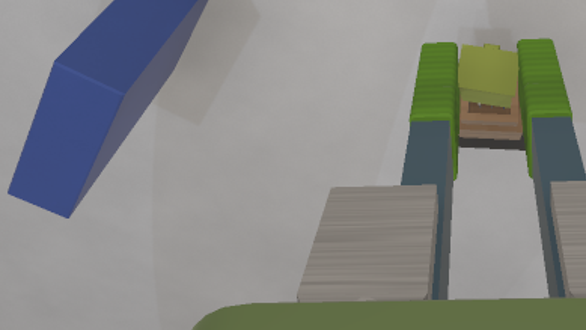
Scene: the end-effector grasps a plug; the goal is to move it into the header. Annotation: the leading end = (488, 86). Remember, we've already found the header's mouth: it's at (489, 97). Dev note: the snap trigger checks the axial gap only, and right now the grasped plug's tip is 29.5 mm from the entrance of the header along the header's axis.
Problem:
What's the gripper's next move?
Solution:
Twist the plug 7° counterclockwise, as seen from its tail end. Move the plug 0.2 cm up in the image. Then push it straight in.
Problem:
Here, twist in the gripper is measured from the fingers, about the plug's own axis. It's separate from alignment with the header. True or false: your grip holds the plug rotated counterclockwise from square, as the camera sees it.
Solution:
False
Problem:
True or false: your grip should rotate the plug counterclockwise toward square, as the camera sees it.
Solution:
True
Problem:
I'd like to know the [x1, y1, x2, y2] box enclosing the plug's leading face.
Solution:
[462, 64, 515, 108]
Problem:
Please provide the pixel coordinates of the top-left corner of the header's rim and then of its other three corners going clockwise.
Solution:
(469, 79), (511, 81), (510, 114), (468, 112)
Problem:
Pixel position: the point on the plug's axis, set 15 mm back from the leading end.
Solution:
(488, 76)
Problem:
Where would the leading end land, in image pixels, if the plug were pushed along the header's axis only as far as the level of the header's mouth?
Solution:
(489, 101)
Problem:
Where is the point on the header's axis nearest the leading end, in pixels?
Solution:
(489, 80)
